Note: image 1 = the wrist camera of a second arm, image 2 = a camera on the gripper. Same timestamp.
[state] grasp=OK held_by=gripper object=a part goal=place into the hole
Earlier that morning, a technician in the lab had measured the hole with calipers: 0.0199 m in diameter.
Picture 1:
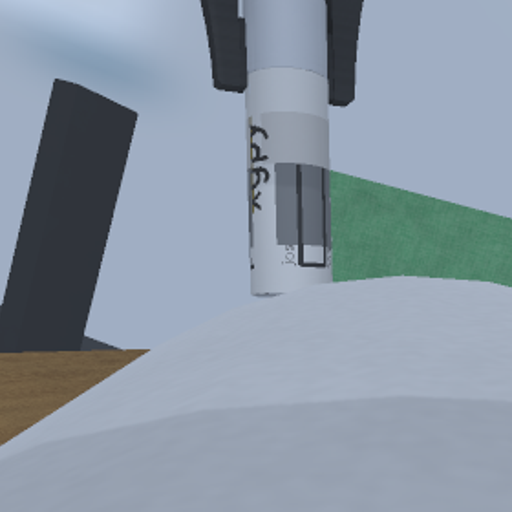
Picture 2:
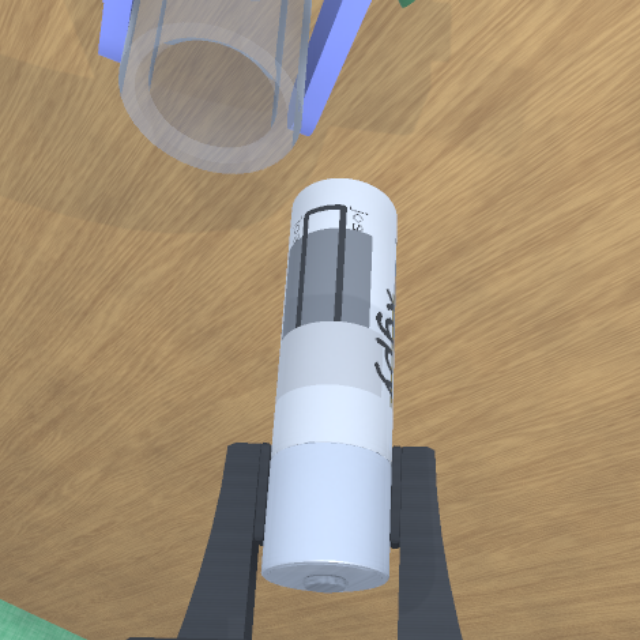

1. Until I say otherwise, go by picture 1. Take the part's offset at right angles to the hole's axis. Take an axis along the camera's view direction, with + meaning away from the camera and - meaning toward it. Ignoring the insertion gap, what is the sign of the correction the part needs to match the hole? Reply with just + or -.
-

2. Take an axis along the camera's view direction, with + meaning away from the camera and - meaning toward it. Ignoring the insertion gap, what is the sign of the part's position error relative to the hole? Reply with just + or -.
+

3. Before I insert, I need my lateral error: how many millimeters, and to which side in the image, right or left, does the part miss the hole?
24.5 mm, left

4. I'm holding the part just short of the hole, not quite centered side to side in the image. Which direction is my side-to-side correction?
Rightward.

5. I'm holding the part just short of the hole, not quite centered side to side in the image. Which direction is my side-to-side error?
Leftward.
